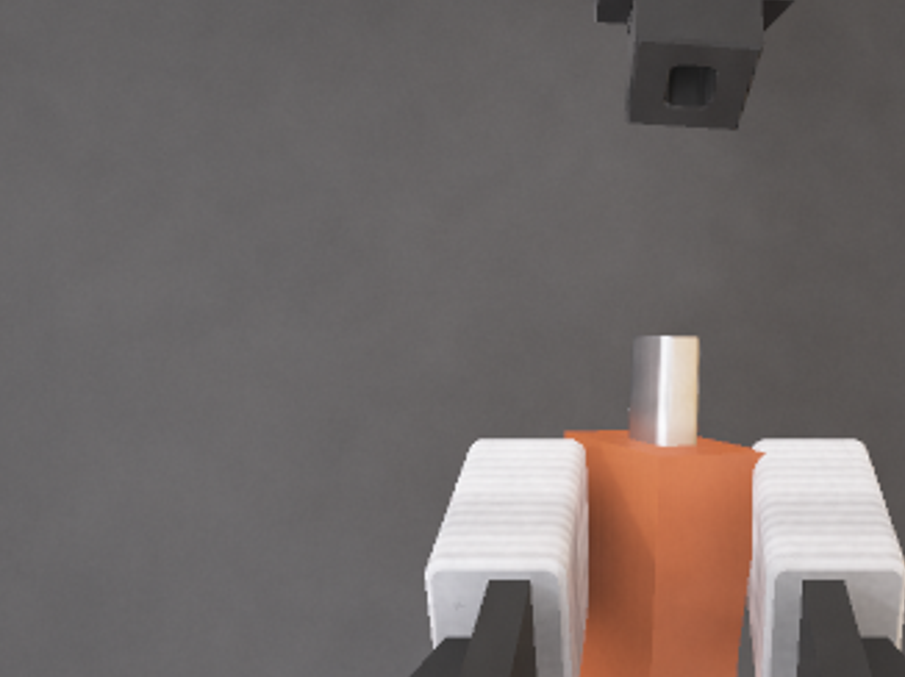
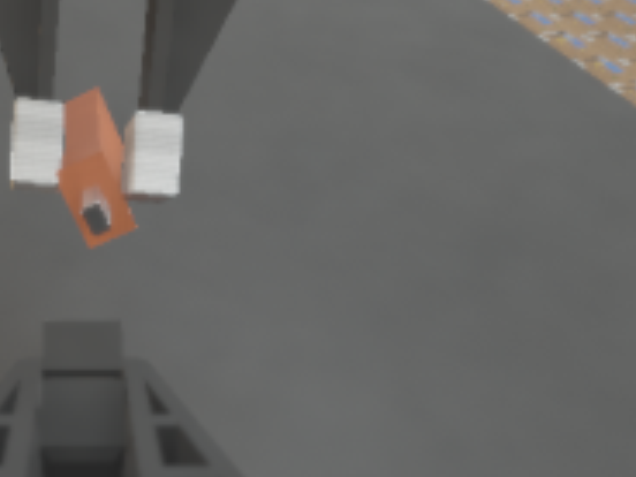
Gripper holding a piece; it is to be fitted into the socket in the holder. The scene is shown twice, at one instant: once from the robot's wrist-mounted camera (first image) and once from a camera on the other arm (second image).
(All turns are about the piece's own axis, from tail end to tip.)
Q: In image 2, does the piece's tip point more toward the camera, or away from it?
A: toward

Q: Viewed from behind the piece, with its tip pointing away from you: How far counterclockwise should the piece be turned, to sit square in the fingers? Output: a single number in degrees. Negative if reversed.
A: 31
